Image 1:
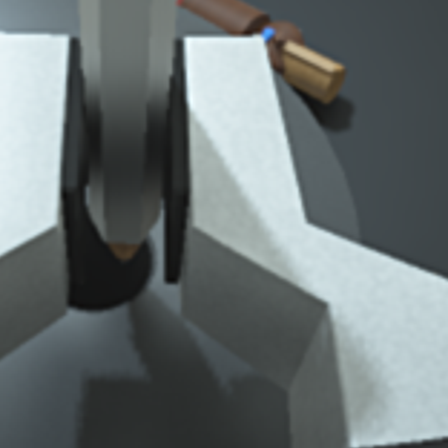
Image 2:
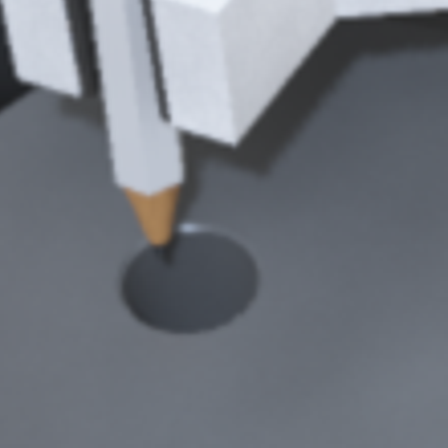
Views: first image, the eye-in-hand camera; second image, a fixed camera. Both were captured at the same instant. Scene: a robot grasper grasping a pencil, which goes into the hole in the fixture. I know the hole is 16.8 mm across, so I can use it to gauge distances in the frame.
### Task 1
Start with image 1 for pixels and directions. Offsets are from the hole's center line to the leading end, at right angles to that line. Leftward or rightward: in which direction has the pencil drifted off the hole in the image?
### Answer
Rightward
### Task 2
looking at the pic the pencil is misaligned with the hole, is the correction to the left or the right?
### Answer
to the left
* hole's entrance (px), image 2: (189, 278)
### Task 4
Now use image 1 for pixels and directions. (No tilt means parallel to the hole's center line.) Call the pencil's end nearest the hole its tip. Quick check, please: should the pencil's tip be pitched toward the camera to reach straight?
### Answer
Yes
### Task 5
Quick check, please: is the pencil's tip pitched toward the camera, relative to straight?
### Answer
No
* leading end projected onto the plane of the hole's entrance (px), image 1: (124, 264)
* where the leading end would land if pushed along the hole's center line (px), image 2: (162, 263)
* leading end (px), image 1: (124, 261)
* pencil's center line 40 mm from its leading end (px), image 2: (130, 13)
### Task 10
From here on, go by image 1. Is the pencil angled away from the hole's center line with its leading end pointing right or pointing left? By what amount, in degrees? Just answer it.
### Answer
0 deg
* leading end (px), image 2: (161, 257)
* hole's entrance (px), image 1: (94, 258)
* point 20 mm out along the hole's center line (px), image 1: (91, 192)
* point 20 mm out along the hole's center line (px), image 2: (172, 165)
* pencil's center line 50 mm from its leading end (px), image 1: (126, 67)
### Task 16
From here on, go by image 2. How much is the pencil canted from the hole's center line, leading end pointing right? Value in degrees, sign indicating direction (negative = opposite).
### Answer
-1
